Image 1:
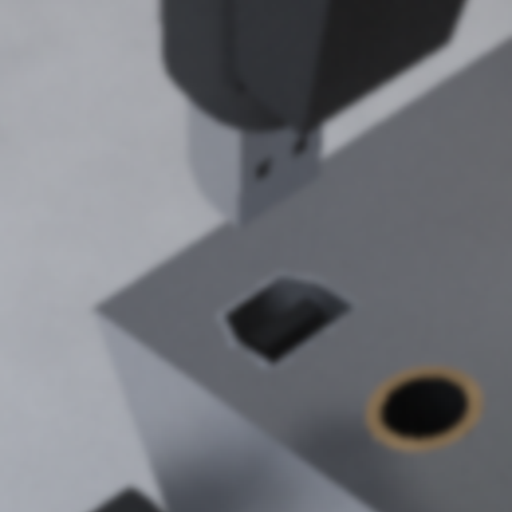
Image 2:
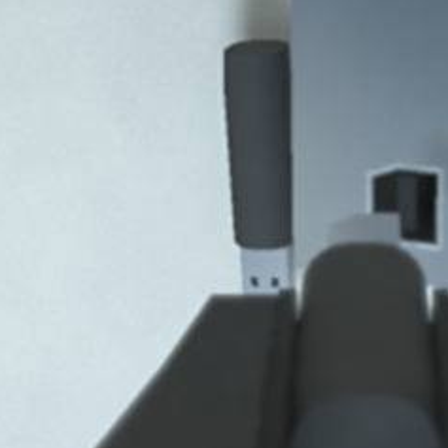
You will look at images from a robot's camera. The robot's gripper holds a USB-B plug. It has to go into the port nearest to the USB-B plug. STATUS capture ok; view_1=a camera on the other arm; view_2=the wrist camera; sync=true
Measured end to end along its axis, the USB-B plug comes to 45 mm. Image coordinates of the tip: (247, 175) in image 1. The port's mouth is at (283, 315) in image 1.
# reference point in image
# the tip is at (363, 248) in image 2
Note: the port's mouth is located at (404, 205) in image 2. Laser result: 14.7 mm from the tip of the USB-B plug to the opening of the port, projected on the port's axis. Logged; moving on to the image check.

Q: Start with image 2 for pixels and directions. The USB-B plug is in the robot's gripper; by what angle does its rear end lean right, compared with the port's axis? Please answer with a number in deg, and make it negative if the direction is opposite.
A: 20
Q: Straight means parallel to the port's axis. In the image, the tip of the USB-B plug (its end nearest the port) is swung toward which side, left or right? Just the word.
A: left
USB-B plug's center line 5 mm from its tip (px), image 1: (249, 133)
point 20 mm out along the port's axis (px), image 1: (230, 117)
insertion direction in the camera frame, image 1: [0.09, 0.75, 0.65]
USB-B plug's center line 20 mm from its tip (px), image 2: (364, 325)
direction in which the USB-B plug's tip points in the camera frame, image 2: [0.00, -0.23, 0.97]
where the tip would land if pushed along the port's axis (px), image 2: (407, 205)
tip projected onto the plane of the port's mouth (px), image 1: (285, 317)
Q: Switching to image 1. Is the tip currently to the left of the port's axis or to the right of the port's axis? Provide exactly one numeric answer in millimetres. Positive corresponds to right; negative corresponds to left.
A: 0.2
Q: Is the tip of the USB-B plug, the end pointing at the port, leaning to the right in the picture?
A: No
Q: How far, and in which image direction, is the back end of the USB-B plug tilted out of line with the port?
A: 10° to the right
